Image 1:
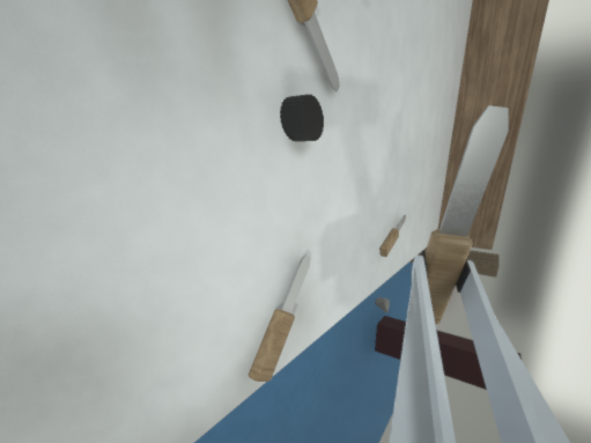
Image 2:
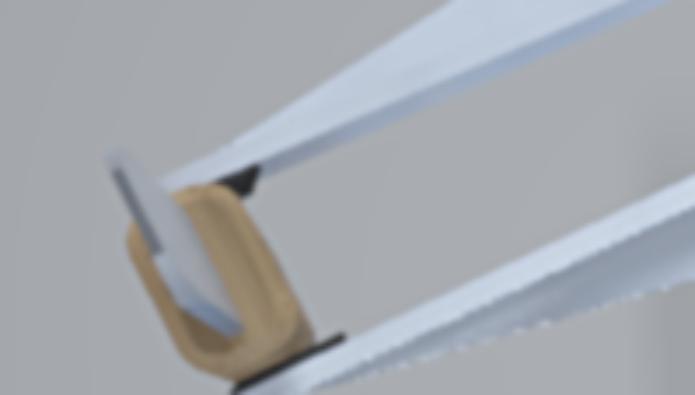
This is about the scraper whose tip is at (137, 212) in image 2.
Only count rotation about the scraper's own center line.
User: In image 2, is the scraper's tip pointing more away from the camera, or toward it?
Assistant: Toward
